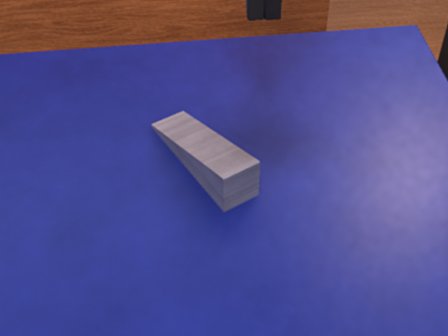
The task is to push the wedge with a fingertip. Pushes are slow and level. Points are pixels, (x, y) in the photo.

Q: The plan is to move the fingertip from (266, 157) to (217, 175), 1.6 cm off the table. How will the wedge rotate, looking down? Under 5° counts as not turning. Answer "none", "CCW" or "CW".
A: CW
